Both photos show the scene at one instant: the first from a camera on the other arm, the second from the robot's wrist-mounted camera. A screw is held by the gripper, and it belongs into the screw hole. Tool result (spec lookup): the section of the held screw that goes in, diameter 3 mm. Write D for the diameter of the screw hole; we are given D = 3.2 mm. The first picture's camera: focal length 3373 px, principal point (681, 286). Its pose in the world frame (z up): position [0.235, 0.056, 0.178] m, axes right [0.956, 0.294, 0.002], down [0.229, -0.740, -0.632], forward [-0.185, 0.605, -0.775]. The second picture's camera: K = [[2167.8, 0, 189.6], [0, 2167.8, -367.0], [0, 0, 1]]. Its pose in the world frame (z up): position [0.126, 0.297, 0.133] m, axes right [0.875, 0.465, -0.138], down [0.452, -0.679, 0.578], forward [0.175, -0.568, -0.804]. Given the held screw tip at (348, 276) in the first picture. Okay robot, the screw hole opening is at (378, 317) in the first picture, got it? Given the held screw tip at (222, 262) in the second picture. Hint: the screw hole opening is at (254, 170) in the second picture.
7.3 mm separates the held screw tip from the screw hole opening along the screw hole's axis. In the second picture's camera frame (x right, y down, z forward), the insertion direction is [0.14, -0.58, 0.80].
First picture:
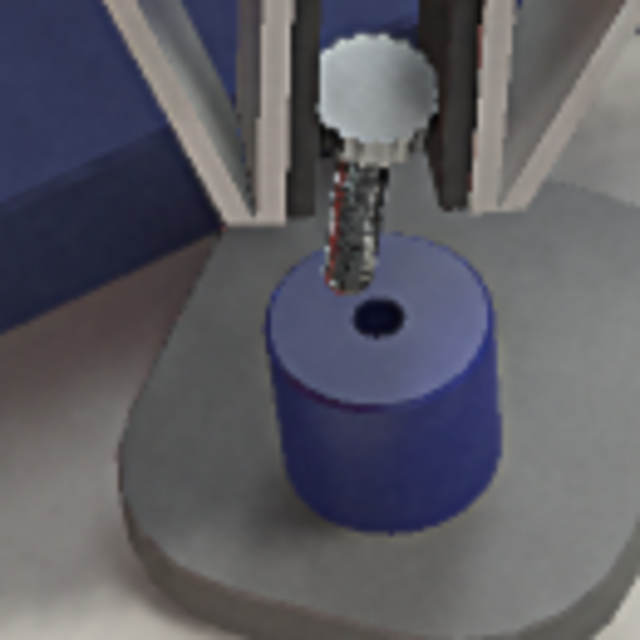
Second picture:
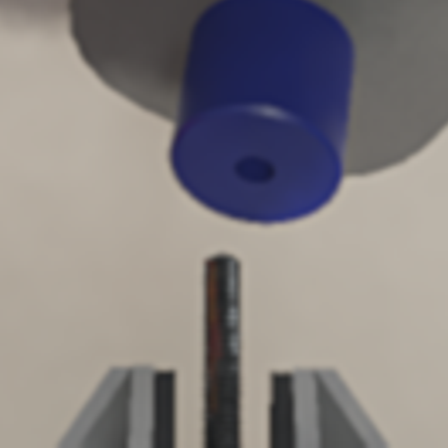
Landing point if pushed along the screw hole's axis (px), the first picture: (357, 352)
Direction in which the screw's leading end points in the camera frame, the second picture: [0.01, -0.71, 0.71]
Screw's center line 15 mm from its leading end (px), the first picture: (368, 134)
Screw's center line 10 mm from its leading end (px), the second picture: (222, 385)
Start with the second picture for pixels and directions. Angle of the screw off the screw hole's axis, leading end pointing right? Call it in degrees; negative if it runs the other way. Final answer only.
-8
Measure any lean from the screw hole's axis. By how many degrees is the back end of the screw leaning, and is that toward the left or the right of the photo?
8°, toward the right.
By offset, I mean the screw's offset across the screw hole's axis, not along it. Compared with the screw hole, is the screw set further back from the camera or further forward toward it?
Further back
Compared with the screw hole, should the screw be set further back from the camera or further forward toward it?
Further forward
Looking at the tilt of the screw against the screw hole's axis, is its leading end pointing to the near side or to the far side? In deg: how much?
Near side, 9°
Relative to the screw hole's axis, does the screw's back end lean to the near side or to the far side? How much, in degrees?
Far side, 9°
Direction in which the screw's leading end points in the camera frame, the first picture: [-0.16, 0.52, 0.84]
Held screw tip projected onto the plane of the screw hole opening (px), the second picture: (233, 188)
